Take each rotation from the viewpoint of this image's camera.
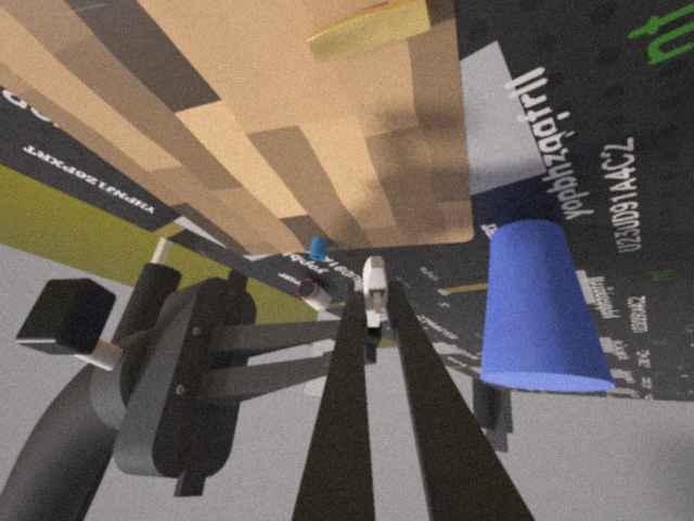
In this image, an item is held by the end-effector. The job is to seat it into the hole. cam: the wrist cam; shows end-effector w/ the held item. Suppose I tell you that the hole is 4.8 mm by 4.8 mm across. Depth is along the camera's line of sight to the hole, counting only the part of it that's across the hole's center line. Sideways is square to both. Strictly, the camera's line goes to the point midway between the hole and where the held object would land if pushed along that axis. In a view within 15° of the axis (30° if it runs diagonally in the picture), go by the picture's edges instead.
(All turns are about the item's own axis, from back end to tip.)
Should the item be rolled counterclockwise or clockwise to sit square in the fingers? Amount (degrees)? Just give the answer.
0°
